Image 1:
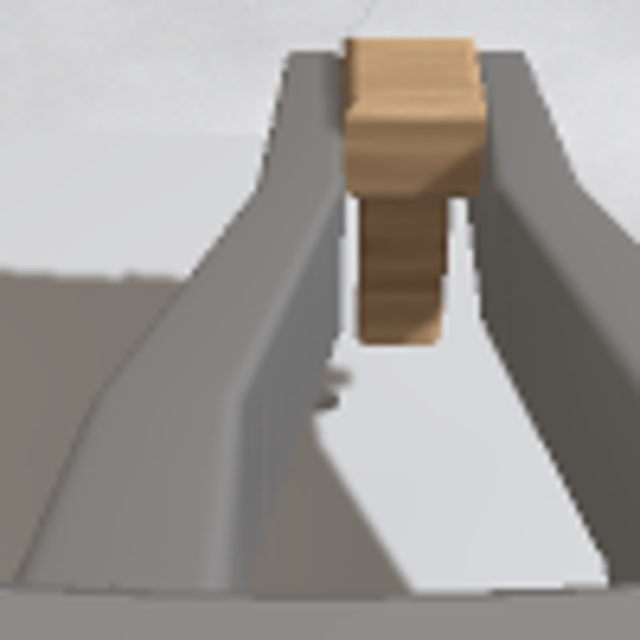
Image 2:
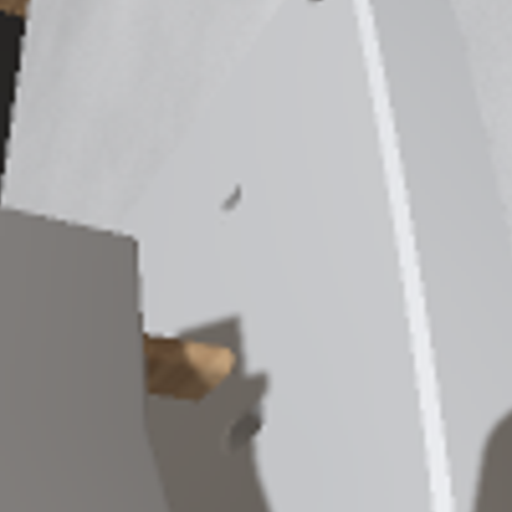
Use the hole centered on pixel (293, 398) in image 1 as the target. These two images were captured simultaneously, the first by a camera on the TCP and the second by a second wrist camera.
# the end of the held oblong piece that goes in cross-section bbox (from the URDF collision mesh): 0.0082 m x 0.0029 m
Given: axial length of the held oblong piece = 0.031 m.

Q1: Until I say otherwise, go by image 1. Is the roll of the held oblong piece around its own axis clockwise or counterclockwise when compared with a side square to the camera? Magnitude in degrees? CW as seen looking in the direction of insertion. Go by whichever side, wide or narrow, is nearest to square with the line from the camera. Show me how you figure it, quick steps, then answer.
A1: Across its leading end, its midline runs from (355, 337) to (440, 337)
Square to the camera, that would run from (355, 335) to (440, 339)
So it's rolled about 5° counterclockwise
Answer: counterclockwise, 5°
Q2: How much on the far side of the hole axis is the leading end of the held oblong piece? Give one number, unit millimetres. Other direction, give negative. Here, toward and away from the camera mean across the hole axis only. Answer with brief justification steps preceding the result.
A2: Image 1: leading end at (398, 337), hole at (293, 398)
Image 2: leading end at (214, 375), hole at (242, 428)
Let g be the gap along the axis, d the offset away from image 1's camera, and s the offset to the right in image 1
s ≈ 10.0 mm
In image 1 it looks 5.7 mm out along the axis: 0.72 g + 0.7 d - 0.03 s = 5.7
In image 2 it looks -4.5 mm across the axis (down is positive): -0.89 d - 0.45 s = -4.5
Solving: g = 8.3 mm, d = 0.0 mm
Answer: 0.0
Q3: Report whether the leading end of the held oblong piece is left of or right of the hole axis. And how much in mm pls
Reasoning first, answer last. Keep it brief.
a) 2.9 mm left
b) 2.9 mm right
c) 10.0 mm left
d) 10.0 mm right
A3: Leading end at (398, 337), hole at (293, 398)
Gap along the axis ≈ 8.4 mm
Pushed straight in, it lands at (395, 399)
Its miss has a component of 102.2 px right
Scale that way ≈ 10.2 px/mm
Offset = 102.2 / 10.2 = 10.0 mm
Answer: d
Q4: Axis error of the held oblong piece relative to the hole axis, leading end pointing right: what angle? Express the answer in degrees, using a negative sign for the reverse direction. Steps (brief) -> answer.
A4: Leading end at (398, 337)
30 mm back along its center line: (412, 78)
If it were straight, that would be at (408, 71)
The difference has a component of 3.5 px right
At about 11.94 px/mm, that's 3.5 / 11.94 = 0.3 mm
Its back end leans asin(0.3 / 30) = 1° that way, so its leading end points left
Answer: -1
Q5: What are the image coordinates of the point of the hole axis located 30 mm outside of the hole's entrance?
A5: (289, 151)
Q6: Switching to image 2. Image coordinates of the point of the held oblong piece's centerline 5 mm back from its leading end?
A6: (167, 367)
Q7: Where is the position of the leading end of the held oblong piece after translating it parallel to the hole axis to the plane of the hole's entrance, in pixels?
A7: (291, 390)
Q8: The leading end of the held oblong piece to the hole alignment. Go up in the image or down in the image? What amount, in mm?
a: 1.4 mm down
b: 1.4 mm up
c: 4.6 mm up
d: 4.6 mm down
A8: d
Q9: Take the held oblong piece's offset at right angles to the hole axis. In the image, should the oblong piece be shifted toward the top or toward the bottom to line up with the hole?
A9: Toward the bottom
